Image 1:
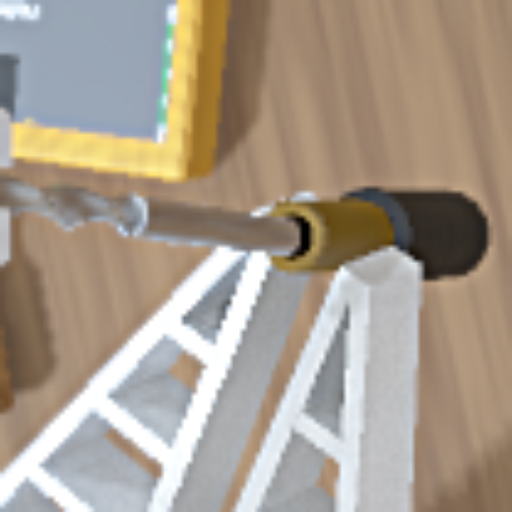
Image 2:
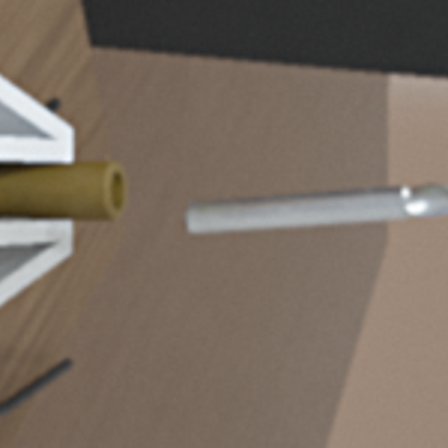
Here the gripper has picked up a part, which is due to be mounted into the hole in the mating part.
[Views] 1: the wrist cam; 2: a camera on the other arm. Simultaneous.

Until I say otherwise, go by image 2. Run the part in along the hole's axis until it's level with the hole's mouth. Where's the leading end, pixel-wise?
(122, 217)

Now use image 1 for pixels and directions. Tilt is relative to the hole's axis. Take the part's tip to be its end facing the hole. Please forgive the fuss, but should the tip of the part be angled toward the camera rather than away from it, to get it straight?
No

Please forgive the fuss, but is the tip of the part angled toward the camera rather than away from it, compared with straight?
Yes

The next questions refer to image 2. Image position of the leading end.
(187, 218)

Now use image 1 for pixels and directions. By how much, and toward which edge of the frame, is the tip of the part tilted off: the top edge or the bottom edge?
5° toward the bottom edge

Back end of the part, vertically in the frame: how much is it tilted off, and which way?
5°, up

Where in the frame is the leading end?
(285, 237)

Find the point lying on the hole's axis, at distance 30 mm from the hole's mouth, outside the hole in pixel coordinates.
(141, 238)

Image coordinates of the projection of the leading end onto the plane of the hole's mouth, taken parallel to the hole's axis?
(326, 237)

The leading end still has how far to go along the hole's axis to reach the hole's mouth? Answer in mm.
9.1 mm

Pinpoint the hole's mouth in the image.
(291, 236)

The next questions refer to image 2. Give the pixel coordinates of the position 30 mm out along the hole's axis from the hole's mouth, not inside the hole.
(347, 191)

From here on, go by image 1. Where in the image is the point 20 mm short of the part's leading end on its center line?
(176, 222)

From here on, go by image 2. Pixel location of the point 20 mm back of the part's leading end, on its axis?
(343, 206)

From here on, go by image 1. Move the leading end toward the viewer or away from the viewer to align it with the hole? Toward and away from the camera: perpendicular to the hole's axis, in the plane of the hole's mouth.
away

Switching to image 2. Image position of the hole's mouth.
(117, 190)

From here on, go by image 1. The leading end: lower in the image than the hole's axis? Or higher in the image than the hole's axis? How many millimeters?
lower, 0.1 mm

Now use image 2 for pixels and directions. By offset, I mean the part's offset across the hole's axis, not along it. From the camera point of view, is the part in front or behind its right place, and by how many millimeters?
Behind, 2.2 mm

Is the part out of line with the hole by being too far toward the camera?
No
